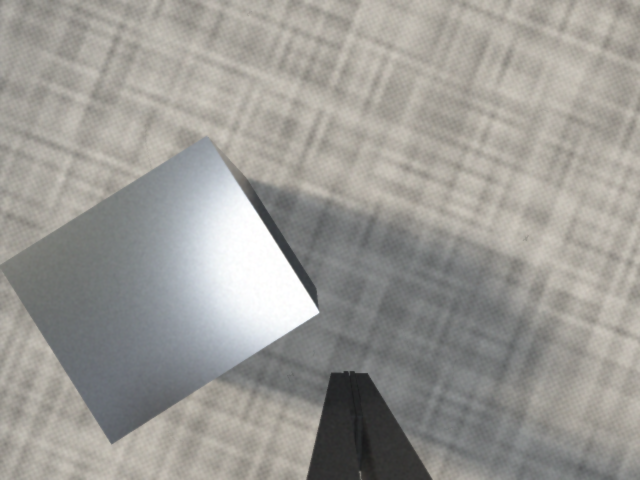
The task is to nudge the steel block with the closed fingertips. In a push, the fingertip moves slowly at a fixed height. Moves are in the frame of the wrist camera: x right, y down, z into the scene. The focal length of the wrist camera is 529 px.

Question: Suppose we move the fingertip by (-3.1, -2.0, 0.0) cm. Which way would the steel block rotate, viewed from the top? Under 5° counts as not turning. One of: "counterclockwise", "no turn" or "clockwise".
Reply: clockwise

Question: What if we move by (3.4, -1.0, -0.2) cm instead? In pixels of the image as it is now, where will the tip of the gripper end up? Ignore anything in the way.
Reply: (482, 358)
